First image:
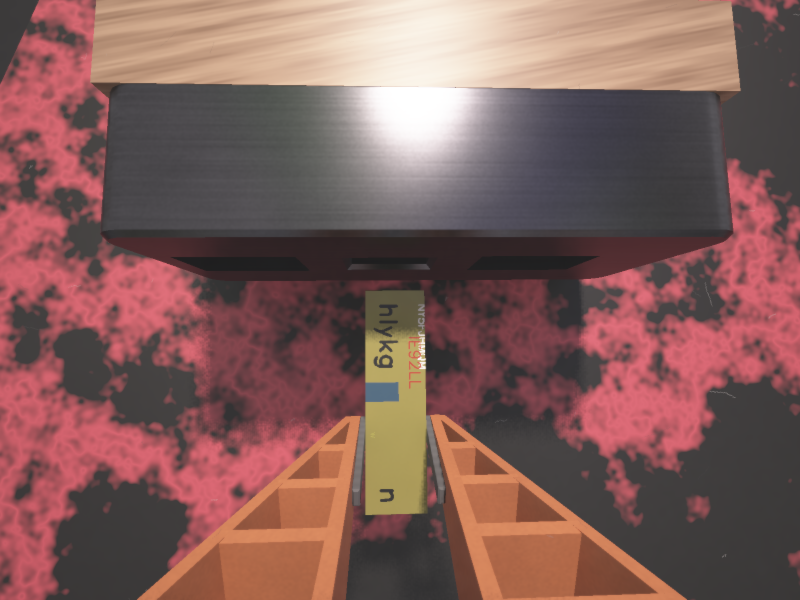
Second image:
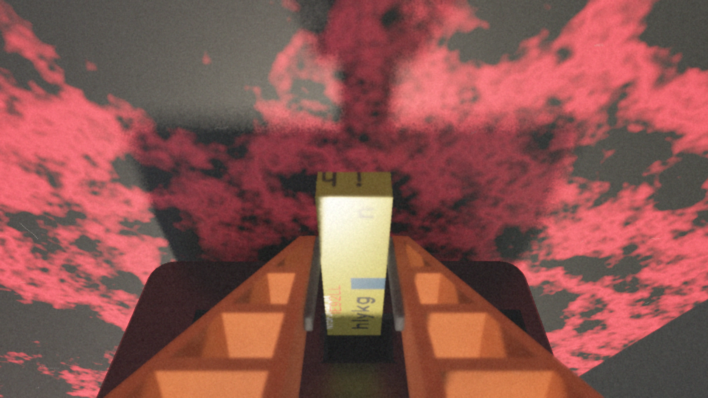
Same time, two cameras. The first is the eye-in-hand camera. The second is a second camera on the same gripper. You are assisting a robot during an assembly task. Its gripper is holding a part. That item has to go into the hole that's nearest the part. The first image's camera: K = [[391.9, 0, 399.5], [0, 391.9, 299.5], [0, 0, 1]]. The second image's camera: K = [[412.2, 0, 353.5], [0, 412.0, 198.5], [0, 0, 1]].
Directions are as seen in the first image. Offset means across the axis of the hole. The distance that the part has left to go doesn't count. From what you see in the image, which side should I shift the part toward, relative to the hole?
The left
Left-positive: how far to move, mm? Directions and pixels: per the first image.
1.4 mm
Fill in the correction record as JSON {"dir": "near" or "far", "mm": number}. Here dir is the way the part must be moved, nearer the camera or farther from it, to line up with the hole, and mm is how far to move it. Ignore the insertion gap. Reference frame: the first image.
{"dir": "near", "mm": 0.6}
